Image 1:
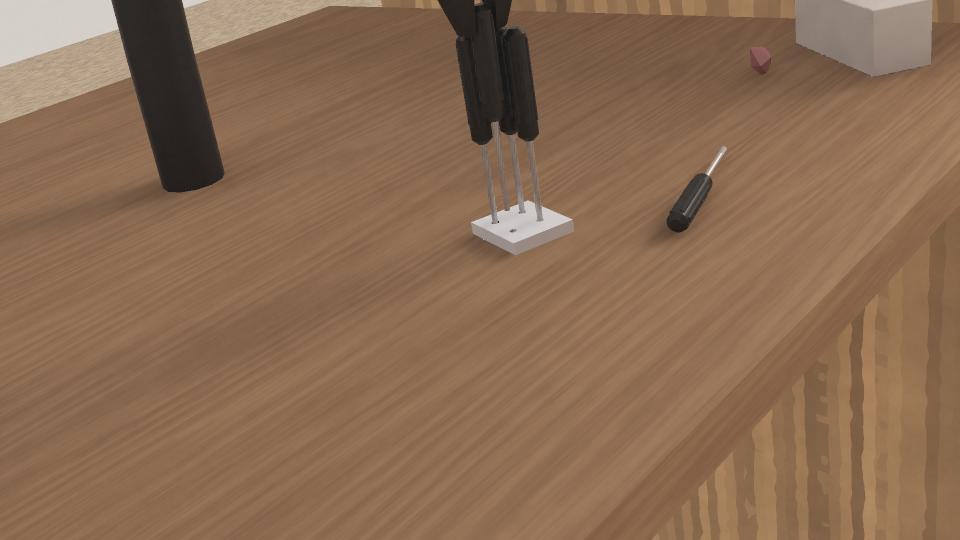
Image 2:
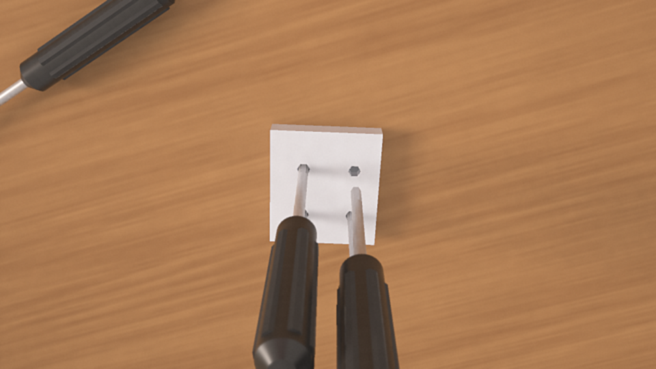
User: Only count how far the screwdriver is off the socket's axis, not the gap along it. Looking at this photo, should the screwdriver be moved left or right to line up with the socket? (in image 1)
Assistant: It should be moved right.

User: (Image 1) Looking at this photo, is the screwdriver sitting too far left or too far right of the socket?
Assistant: It's sitting too far left.

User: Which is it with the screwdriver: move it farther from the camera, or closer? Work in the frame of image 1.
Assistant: Move it closer to the camera, 2.0 mm.
